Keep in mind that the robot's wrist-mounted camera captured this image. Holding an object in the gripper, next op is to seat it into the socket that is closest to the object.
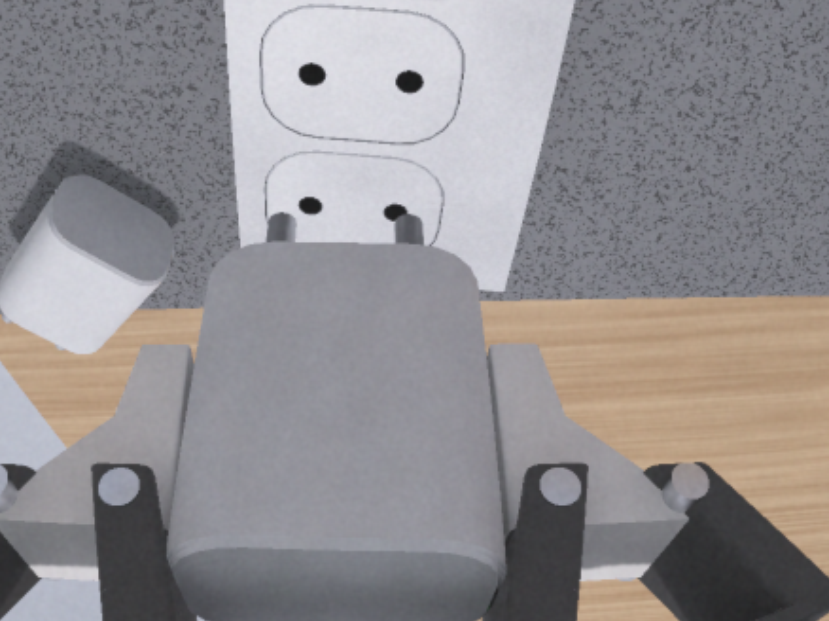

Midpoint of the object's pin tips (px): [345, 221]
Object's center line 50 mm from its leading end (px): [337, 521]
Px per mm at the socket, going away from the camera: 4.2
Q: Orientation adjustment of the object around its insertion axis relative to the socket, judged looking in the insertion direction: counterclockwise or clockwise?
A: clockwise
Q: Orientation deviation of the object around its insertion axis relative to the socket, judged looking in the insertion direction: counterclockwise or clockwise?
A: counterclockwise
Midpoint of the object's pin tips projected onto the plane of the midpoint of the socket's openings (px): [363, 61]
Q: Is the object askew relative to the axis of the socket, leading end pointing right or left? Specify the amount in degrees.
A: Left, 3°
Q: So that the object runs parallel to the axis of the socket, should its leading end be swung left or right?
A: Right
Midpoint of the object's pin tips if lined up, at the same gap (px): [341, 239]
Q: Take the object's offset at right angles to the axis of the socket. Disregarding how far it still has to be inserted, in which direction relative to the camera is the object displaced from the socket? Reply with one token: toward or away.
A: toward
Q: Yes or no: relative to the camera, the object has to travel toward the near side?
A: No
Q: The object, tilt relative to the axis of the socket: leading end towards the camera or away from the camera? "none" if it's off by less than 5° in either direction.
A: none
